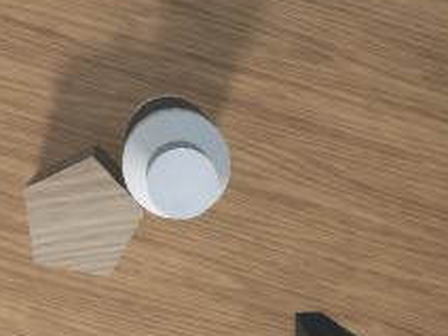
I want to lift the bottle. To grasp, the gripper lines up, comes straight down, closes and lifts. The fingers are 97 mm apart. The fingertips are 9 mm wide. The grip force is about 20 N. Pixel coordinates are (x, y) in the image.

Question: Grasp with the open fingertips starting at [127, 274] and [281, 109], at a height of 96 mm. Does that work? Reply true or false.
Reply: false
